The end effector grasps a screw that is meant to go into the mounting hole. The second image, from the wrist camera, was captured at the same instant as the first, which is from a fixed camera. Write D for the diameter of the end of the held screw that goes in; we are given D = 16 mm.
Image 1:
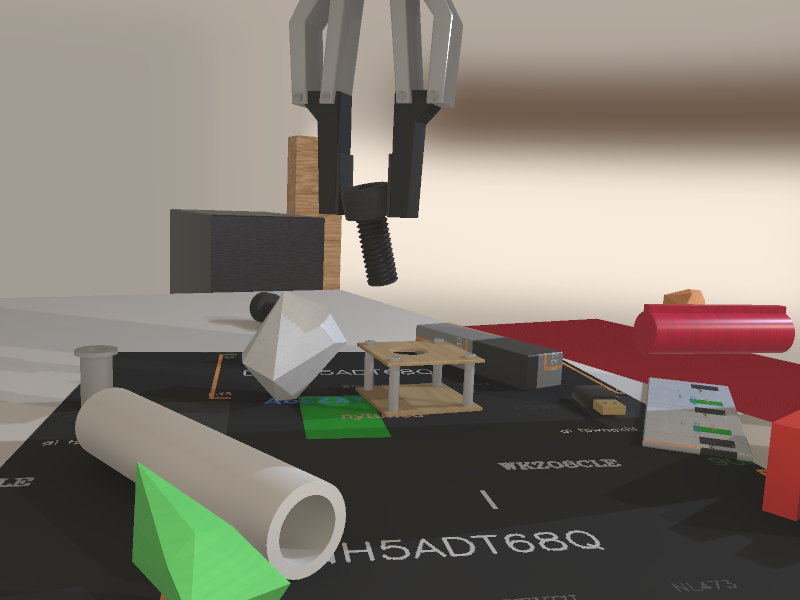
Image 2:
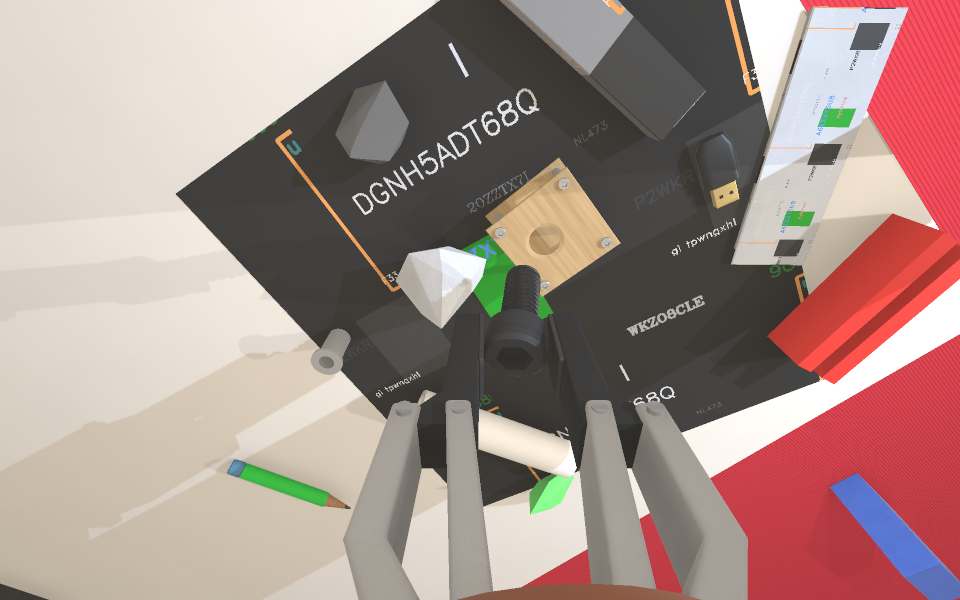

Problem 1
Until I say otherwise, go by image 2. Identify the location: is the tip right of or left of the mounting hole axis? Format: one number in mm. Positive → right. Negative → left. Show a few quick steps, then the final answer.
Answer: Tip at (523, 277), mounting hole at (544, 241)
Gap along the axis ≈ 34.6 mm
Pushed straight in, it lands at (518, 249)
Its miss has a component of 27.8 px left
Scale that way ≈ 1.92 px/mm
Offset = 27.8 / 1.92 = 14.5 mm
Final answer: -14.5
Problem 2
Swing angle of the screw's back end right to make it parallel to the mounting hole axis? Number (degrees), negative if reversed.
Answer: +12
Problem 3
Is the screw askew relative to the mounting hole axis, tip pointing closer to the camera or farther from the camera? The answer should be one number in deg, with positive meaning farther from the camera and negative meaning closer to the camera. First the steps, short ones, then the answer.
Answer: Tip at (523, 277)
30 mm back along its center line: (518, 323)
If it were straight, that would be at (529, 310)
The difference has a component of 11.0 px farther from the camera
At about 2.14 px/mm, that's 11.0 / 2.14 = 5.1 mm
Its back end leans asin(5.1 / 30) = 10° that way, so its tip points closer to the camera
Final answer: -10
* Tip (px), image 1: (383, 282)
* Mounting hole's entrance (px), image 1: (408, 350)
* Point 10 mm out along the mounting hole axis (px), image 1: (409, 331)
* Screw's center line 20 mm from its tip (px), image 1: (375, 243)
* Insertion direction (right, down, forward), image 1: [-0.04, 0.99, 0.13]
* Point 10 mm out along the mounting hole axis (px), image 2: (547, 248)
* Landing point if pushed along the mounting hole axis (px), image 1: (380, 349)
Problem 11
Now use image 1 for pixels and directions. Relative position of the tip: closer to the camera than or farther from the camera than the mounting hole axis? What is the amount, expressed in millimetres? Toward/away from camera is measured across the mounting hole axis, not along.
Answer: 0.3 mm farther
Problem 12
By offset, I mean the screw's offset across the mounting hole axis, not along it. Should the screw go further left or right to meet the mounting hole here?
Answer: right
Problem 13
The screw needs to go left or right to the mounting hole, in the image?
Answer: Right
